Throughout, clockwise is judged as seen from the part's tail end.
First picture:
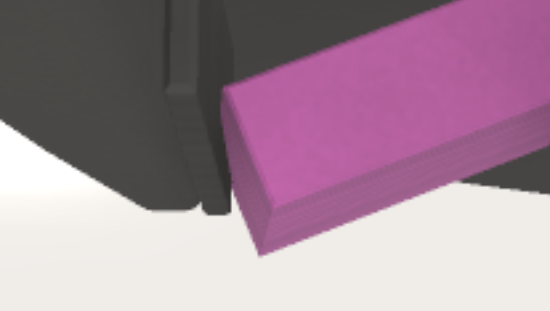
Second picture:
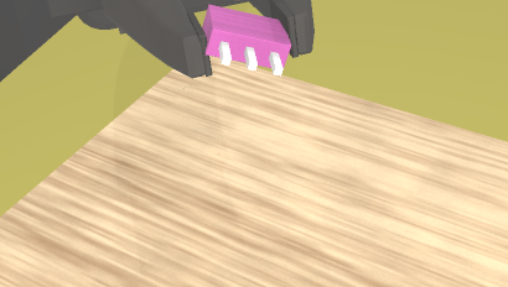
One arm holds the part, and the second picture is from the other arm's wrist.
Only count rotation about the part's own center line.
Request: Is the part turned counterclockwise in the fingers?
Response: yes
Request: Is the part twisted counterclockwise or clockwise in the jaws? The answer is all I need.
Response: counterclockwise
